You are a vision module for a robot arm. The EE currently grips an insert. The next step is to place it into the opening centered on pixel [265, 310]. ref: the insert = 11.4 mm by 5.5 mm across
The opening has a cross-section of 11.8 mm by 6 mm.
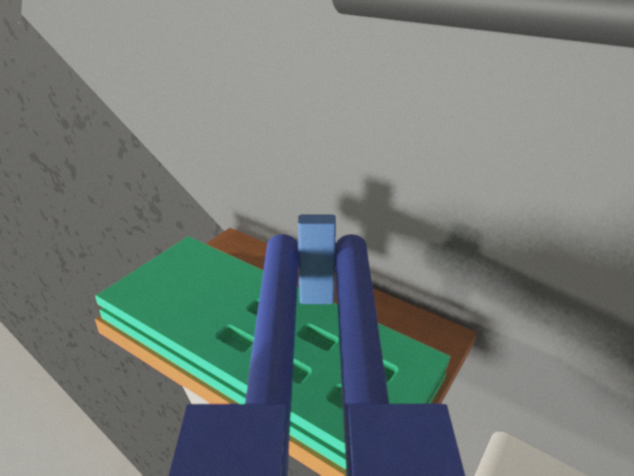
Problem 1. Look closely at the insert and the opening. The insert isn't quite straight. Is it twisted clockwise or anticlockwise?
anticlockwise

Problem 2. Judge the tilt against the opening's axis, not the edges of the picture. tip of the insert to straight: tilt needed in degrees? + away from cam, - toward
+2°

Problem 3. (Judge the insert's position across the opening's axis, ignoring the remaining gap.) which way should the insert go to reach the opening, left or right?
left

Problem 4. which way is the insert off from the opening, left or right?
right

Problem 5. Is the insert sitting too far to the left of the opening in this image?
No

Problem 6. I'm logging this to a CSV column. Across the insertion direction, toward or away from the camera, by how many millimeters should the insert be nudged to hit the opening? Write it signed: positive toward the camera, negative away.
-1.5

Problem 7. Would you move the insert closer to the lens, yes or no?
No

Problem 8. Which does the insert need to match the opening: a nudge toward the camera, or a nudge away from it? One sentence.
It needs a nudge away from the camera.
